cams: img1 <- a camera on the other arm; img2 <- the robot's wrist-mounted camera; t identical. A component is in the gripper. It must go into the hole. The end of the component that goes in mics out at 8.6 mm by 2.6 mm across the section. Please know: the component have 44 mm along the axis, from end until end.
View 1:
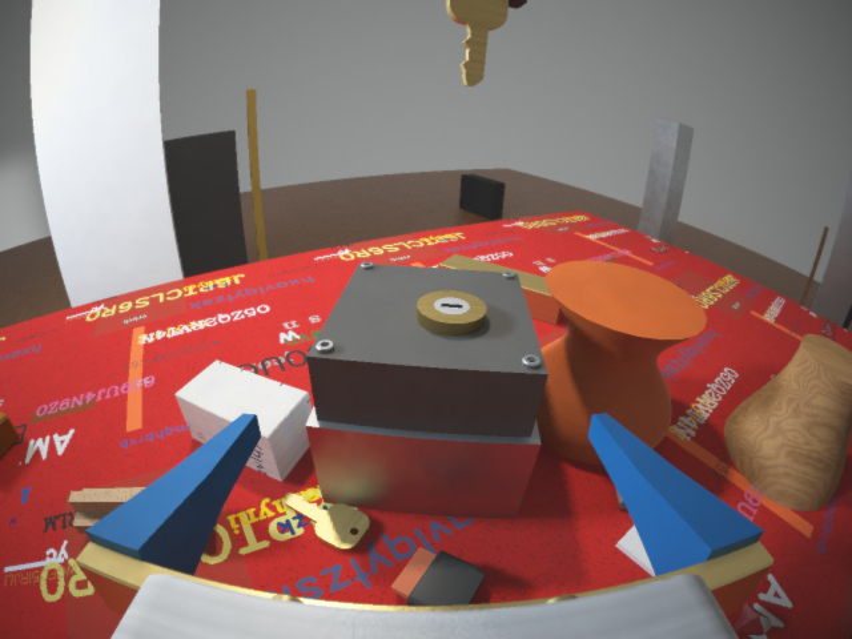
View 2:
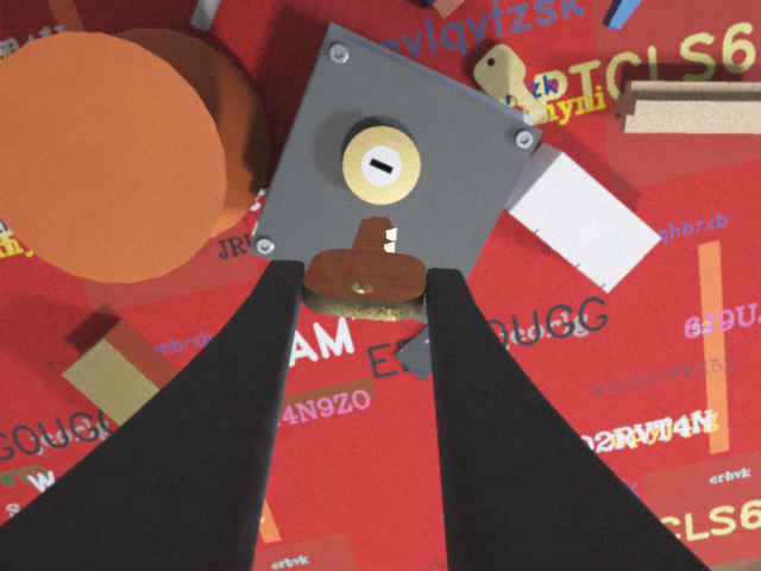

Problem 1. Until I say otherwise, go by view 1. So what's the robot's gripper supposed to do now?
Tilt the component's back end 3° to the left and 6° toward the viewer, pivoting on its tip. Twist it 20° clockwise, as seen from its back end. Move the component 1 mm to the left and 1 mm away from the viewer. Then push it straight in.
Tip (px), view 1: (469, 85)
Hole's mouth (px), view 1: (451, 305)
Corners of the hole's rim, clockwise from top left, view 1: (441, 303), (462, 304), (462, 308), (440, 306)
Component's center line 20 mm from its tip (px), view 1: (475, 32)
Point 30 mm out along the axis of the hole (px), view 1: (457, 235)
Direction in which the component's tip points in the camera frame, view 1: [-0.10, 0.92, 0.37]
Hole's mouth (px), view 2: (381, 166)
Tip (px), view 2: (381, 222)
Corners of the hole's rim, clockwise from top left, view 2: (371, 157), (394, 167), (390, 174), (368, 164)
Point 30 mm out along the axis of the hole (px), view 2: (382, 181)
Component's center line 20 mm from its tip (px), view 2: (373, 254)
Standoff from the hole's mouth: 85 mm
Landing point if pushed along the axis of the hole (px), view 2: (379, 163)
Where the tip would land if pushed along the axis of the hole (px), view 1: (454, 306)
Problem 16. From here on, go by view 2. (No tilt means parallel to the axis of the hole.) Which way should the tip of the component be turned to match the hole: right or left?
Left
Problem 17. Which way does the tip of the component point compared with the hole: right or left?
Right
